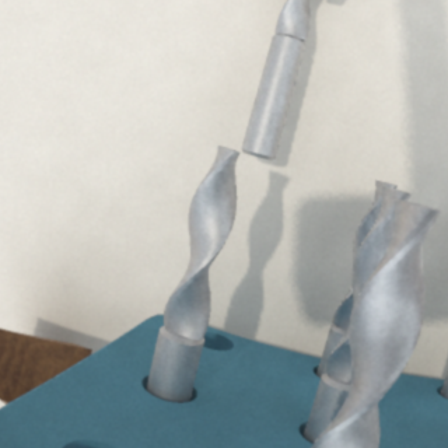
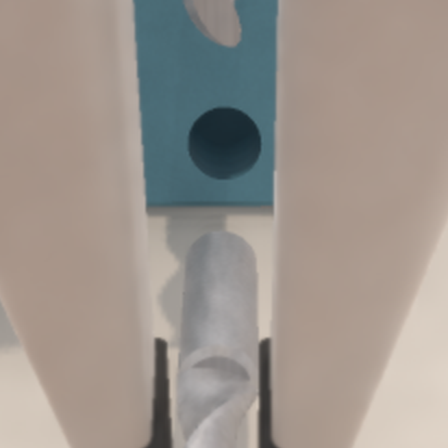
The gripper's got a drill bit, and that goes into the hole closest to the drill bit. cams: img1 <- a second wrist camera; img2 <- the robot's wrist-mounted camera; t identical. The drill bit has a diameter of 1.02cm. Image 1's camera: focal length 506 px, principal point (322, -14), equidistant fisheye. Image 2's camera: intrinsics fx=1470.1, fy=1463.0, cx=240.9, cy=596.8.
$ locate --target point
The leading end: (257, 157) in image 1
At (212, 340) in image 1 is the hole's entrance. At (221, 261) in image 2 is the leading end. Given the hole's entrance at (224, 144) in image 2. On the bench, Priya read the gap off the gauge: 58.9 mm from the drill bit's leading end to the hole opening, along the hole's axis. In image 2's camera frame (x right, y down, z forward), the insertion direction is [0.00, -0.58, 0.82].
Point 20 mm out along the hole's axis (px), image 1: (227, 282)
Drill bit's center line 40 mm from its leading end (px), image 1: (293, 25)
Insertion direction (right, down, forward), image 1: [-0.24, 0.92, -0.31]
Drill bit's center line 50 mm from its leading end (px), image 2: (216, 444)
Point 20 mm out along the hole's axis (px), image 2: (223, 182)
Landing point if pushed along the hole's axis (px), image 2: (224, 131)
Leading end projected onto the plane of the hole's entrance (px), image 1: (210, 342)

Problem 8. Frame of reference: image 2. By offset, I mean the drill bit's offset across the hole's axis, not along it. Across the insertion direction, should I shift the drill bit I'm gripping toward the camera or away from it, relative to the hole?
I should shift it away from the camera.

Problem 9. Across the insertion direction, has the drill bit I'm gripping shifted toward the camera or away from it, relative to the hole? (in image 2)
It has shifted toward the camera.

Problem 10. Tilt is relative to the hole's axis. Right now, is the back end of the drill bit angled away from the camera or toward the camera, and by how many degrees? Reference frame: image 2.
Away from the camera, 2 degrees
